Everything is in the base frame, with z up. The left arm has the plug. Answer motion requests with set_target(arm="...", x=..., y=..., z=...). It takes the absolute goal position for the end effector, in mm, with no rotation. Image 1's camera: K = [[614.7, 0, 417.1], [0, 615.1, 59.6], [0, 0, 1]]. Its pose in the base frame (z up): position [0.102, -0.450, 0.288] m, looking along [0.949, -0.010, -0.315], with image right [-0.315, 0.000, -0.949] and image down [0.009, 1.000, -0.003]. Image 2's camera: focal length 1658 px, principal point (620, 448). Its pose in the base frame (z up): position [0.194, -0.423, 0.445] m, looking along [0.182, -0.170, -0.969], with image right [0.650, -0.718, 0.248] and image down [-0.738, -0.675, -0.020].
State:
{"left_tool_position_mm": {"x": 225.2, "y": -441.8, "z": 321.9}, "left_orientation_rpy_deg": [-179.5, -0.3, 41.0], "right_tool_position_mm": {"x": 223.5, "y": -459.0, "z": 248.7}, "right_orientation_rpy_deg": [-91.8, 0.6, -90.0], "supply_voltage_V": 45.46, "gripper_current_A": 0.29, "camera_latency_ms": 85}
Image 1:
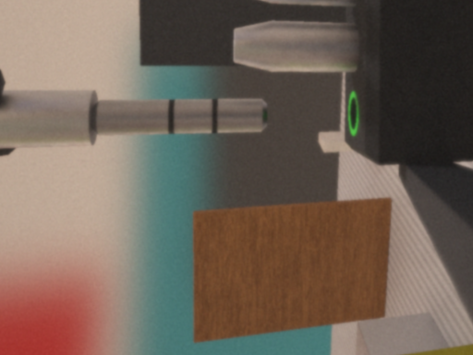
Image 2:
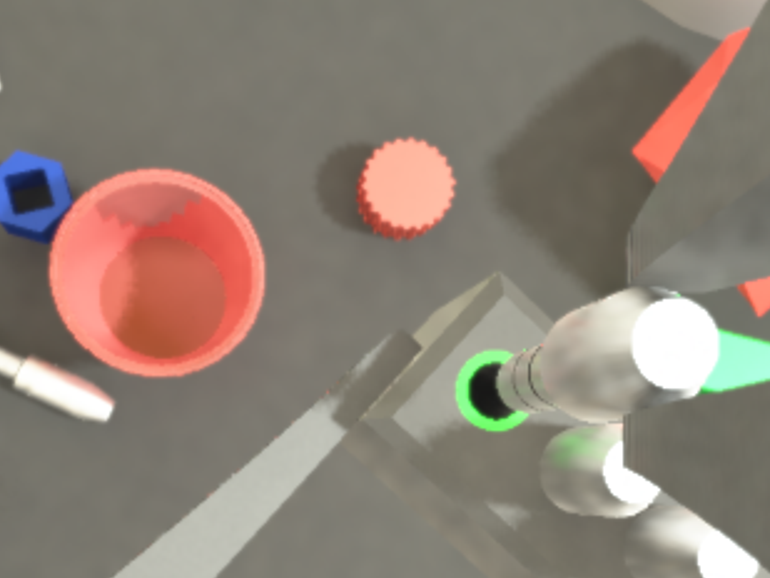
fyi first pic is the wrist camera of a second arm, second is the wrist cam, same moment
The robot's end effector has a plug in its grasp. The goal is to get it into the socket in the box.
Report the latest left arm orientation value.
[-179.5, -0.3, 41.0]
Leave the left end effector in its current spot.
set_target(arm="left", x=225.2, y=-441.8, z=321.9)
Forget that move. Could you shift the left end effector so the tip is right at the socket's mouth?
set_target(arm="left", x=225.3, y=-441.7, z=304.7)
